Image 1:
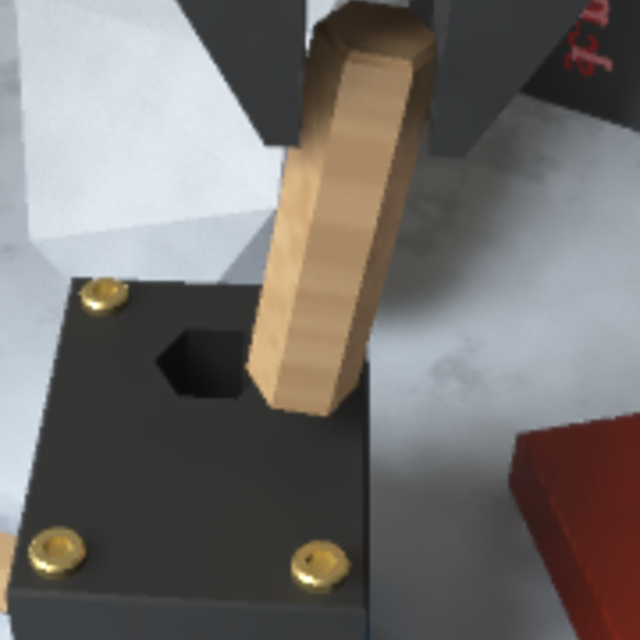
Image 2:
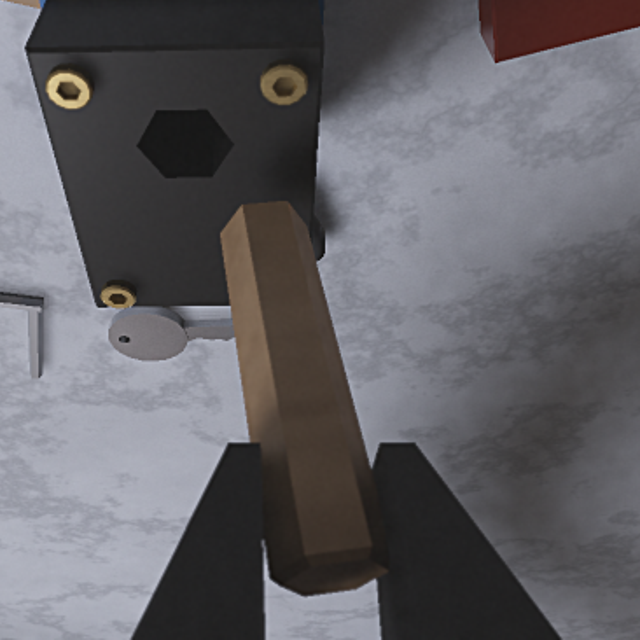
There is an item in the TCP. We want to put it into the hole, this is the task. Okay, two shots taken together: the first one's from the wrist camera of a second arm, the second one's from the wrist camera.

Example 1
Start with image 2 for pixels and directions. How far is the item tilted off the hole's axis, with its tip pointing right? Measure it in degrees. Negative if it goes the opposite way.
-7
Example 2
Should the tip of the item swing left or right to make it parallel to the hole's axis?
Right
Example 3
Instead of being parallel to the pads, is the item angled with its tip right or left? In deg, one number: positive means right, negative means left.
-7
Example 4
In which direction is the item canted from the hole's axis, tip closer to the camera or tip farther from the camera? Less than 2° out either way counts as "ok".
ok
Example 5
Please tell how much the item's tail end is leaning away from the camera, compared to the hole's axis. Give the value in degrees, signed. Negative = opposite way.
1
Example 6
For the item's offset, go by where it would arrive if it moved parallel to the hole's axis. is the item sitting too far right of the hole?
yes
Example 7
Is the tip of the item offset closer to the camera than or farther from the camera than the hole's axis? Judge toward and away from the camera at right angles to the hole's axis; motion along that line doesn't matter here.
Farther
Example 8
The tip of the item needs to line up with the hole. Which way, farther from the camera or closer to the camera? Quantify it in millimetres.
Closer, 9.6 mm
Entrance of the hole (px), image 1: [211, 363]
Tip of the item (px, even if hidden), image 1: [300, 381]
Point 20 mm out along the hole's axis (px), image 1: [210, 243]
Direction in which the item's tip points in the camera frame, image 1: [-0.10, 0.69, 0.71]
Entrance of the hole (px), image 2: [185, 145]
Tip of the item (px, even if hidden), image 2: [262, 225]
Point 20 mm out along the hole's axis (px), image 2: [175, 238]
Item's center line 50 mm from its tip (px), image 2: [331, 564]
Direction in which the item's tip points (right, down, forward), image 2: [-0.13, -0.71, 0.69]
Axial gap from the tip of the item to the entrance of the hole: 7.3 mm
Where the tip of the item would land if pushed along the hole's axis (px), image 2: [262, 194]
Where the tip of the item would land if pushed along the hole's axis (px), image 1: [298, 423]
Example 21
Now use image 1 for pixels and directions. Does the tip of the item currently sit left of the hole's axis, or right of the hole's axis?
Right
